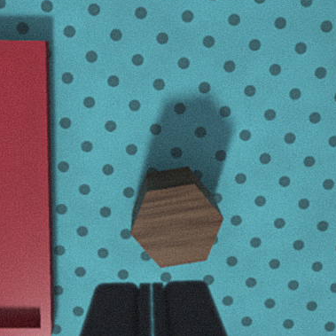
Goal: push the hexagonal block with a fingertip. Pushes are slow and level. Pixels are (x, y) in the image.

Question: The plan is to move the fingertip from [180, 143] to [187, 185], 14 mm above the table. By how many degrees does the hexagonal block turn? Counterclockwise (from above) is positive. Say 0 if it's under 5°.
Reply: -8
